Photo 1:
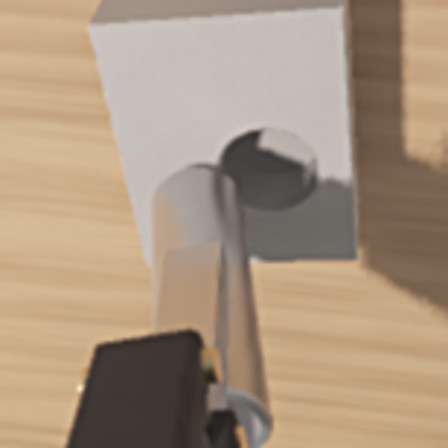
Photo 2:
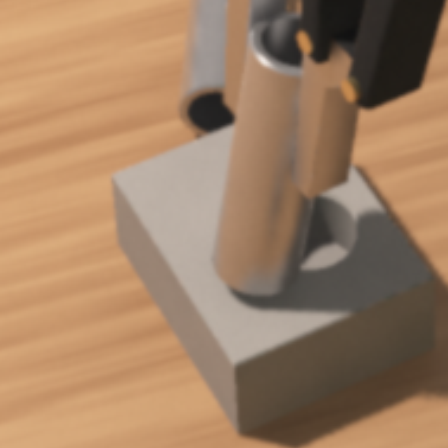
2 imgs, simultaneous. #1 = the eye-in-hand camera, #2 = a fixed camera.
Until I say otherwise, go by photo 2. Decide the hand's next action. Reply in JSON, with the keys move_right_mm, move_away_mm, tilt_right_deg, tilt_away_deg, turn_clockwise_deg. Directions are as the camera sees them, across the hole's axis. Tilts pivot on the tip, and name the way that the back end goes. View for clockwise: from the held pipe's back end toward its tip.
{"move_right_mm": 11.6, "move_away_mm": 11.2, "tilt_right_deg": -10, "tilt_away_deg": -5, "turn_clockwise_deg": 0}
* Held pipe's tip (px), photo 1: x=196, y=205
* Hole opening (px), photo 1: x=268, y=173
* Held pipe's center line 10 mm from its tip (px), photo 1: x=199, y=234
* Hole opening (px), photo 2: x=309, y=229
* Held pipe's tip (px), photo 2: x=255, y=262
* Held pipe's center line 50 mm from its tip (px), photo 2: x=288, y=87
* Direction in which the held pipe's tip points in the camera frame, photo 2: [-0.12, 0.81, 0.57]
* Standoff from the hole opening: 0.34 cm
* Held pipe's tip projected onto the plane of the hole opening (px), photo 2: x=256, y=272
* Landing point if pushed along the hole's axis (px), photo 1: x=199, y=196

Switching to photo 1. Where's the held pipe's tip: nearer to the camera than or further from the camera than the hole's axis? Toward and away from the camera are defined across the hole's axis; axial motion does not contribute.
Further

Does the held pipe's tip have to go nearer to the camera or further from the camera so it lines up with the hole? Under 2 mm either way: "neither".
Nearer
